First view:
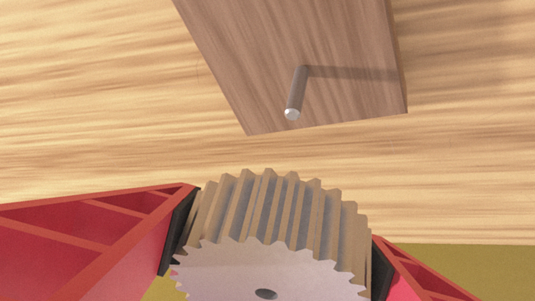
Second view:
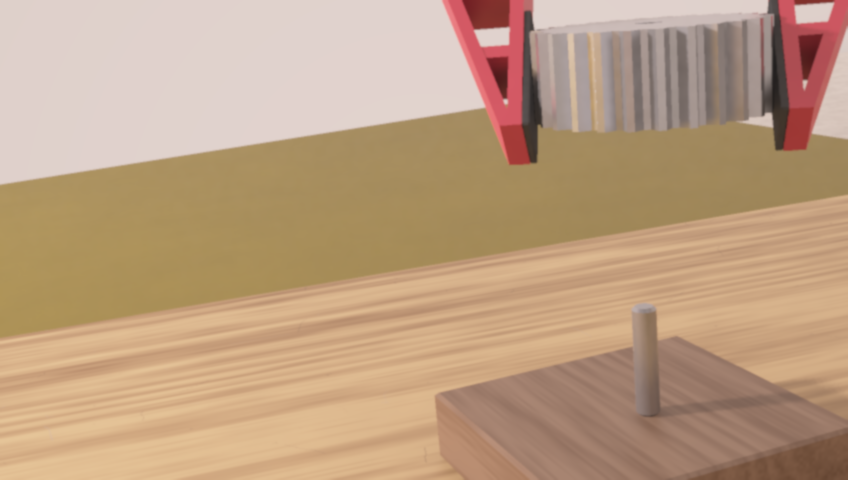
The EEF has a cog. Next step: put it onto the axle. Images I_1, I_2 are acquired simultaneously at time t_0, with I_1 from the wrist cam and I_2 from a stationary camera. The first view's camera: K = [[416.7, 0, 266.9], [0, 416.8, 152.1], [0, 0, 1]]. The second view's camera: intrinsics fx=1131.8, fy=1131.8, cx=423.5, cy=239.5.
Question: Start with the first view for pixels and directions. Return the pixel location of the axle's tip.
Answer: (292, 115)
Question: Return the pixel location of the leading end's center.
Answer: (279, 229)
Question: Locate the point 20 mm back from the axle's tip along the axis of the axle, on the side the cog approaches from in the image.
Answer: (282, 159)
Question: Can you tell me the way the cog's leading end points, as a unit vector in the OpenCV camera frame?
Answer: [0.18, -0.71, 0.69]
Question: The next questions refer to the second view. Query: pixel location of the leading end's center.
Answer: (652, 114)
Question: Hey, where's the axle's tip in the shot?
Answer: (643, 306)
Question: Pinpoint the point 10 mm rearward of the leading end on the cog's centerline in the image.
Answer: (650, 67)
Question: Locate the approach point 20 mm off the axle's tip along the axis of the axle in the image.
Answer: (640, 219)
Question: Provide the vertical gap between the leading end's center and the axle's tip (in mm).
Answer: 43.1
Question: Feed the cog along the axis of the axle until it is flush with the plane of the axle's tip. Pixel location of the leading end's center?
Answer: (659, 308)
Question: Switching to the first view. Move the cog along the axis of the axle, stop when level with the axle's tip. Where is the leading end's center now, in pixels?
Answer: (300, 122)
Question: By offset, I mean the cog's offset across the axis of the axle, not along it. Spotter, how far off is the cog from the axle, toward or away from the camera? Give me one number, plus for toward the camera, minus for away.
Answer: -2.3 mm
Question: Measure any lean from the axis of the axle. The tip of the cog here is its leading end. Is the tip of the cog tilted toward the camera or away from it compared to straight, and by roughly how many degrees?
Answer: Away from the camera, 2°
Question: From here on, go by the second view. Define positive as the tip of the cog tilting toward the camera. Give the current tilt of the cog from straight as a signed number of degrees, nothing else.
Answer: 2
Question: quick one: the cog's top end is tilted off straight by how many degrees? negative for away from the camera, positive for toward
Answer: -2°
